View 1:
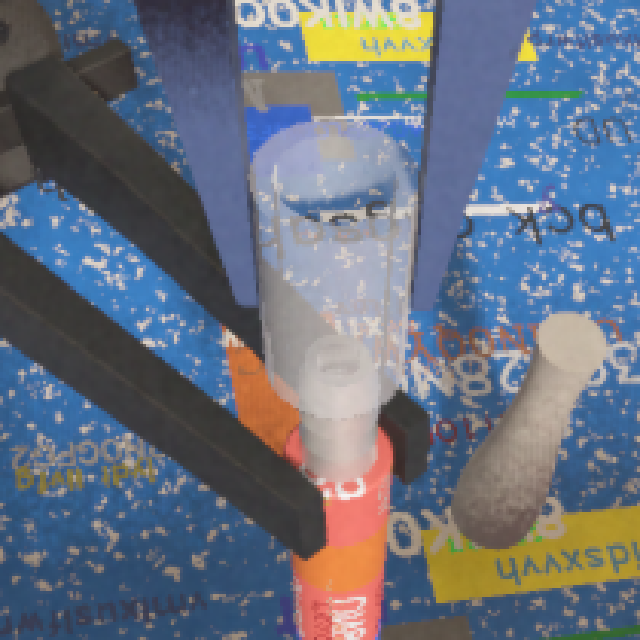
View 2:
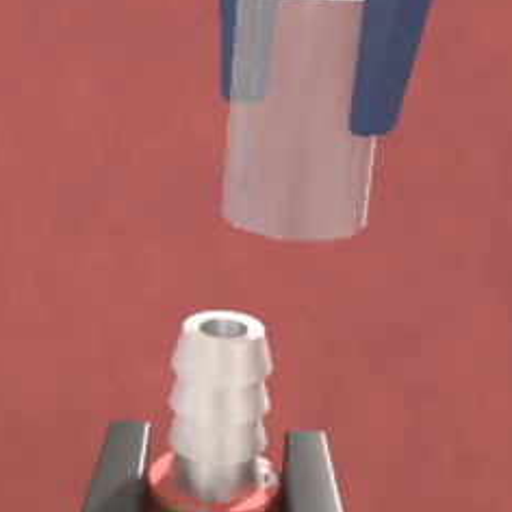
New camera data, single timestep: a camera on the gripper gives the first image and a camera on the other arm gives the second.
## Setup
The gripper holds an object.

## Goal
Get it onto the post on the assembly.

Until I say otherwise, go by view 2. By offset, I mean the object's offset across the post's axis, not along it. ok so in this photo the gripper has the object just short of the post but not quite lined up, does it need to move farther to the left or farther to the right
farther to the left
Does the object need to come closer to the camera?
Yes.
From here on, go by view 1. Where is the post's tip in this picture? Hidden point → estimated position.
(338, 360)
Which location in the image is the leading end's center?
(335, 364)
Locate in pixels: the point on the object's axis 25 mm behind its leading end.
(335, 213)
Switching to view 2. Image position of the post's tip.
(223, 327)
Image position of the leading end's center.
(293, 219)
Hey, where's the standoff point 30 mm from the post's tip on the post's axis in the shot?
(236, 95)
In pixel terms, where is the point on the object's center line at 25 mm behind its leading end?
(311, 25)
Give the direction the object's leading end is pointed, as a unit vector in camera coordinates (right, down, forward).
[-0.06, 0.94, 0.33]
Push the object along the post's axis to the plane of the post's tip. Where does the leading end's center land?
(286, 305)
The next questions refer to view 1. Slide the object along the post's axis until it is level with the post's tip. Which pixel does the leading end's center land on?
(335, 423)
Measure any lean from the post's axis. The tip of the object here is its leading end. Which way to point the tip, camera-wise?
Toward the camera.
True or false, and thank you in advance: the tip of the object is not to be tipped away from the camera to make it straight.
True
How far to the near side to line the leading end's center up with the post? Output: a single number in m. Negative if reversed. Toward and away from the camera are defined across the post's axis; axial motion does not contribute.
-0.012
